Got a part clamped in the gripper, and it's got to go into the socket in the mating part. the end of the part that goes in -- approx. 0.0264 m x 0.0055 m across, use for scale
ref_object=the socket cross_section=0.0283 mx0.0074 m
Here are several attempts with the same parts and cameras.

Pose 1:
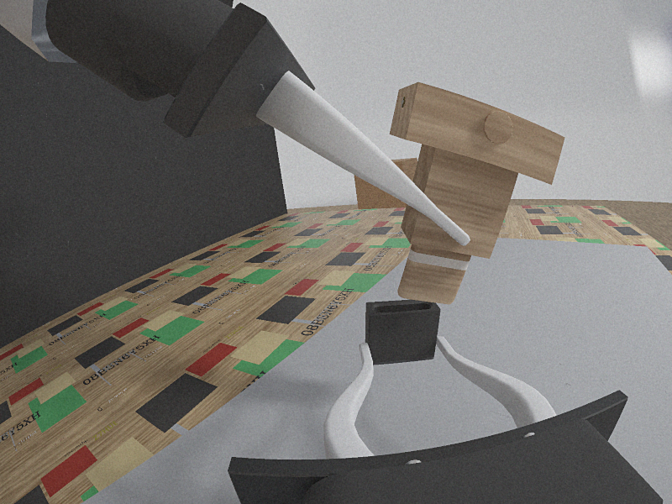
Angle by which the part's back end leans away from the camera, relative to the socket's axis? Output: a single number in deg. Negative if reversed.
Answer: -3
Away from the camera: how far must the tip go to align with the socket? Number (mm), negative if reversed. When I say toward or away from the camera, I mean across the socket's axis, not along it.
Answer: 12.4
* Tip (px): [425, 298]
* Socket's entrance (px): [402, 306]
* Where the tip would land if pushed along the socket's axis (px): [423, 320]
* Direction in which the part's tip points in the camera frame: [-0.18, 0.90, 0.40]

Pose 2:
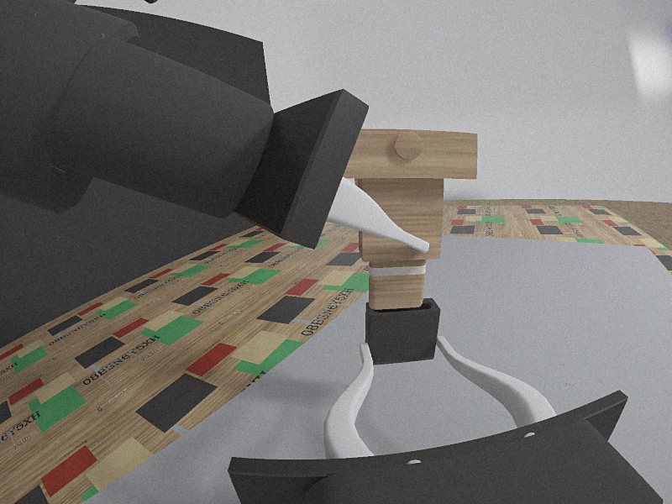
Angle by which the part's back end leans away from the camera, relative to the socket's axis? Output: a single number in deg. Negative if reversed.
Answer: 0
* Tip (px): [395, 305]
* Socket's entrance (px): [402, 306]
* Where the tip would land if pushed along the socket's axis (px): [395, 306]
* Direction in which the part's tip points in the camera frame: [0.03, 0.95, 0.30]

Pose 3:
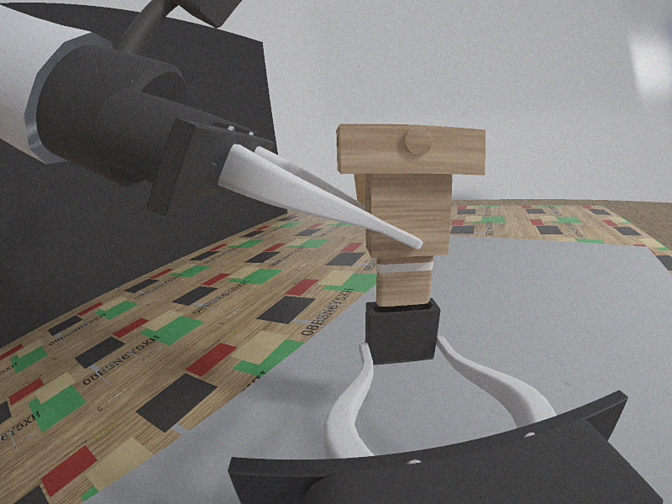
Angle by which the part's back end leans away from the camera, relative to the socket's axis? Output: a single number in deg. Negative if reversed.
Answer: 0
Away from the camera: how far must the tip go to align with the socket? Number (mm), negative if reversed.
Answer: 0.0
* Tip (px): [403, 302]
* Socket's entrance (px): [402, 306]
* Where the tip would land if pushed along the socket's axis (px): [402, 306]
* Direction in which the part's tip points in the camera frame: [0.03, 0.95, 0.30]

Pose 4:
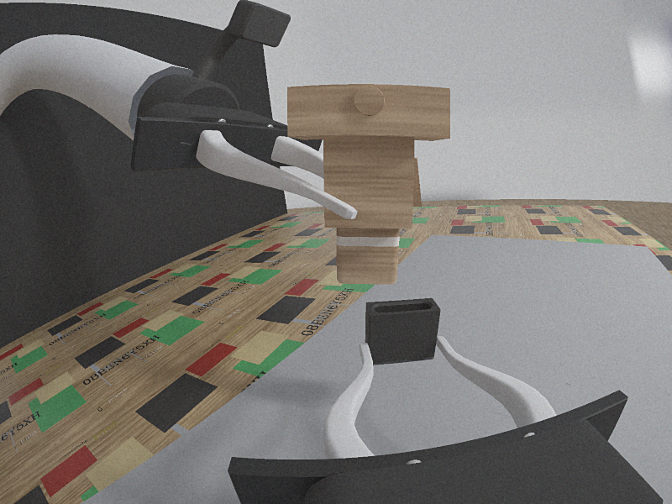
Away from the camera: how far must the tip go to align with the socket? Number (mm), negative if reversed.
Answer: 8.3
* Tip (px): [366, 281]
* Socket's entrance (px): [402, 306]
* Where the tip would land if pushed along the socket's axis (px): [366, 313]
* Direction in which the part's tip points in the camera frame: [0.01, 0.95, 0.30]

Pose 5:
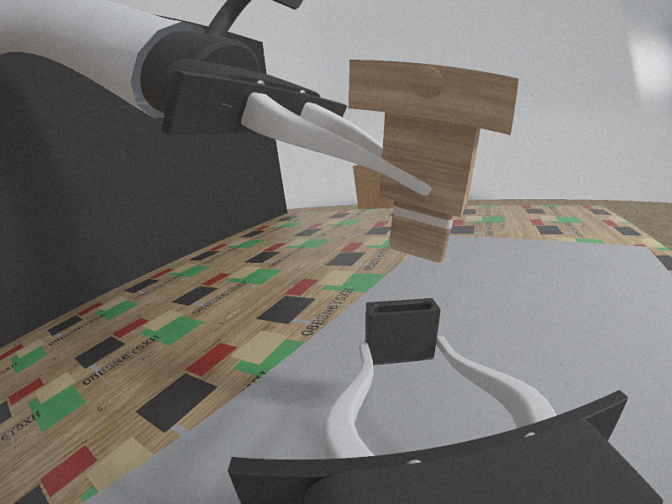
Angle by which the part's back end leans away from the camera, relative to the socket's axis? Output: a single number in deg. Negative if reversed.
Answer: -14
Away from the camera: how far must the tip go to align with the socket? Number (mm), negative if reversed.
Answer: -1.2
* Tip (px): [415, 253]
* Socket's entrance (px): [402, 306]
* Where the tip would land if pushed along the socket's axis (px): [412, 305]
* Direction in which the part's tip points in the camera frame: [-0.02, 0.85, 0.53]

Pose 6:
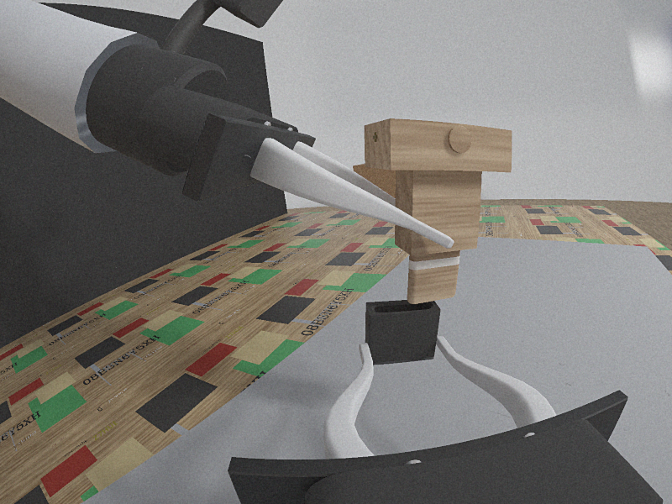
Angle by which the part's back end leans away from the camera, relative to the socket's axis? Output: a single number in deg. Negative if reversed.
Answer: 0
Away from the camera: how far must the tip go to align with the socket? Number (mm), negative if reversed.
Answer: -3.9
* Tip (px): [431, 298]
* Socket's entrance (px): [402, 306]
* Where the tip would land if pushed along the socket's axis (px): [431, 304]
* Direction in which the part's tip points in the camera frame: [0.03, 0.95, 0.30]

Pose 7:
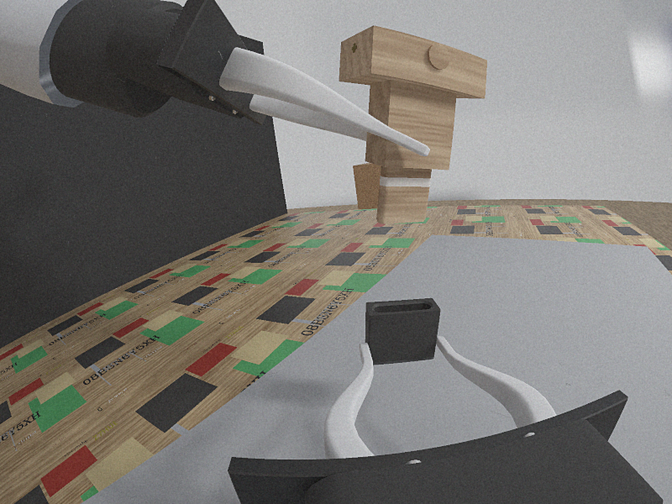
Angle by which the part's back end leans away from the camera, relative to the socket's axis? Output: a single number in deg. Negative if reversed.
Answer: -4
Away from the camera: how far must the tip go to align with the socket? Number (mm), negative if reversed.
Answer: -9.0
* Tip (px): [401, 221]
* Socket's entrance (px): [402, 306]
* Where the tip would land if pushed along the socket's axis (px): [398, 298]
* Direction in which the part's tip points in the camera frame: [-0.05, 0.92, 0.39]

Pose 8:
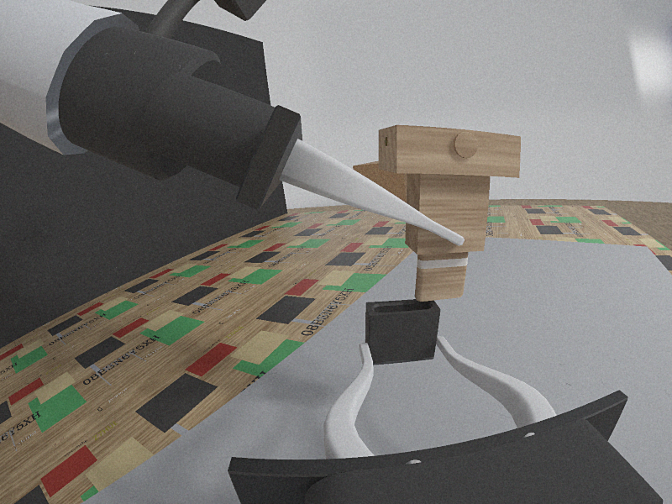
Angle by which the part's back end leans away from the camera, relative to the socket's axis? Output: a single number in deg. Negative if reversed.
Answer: 0
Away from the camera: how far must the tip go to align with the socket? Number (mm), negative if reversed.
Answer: -9.7
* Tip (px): [439, 297]
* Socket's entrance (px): [402, 306]
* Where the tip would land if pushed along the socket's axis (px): [438, 300]
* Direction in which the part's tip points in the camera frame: [0.02, 0.95, 0.31]
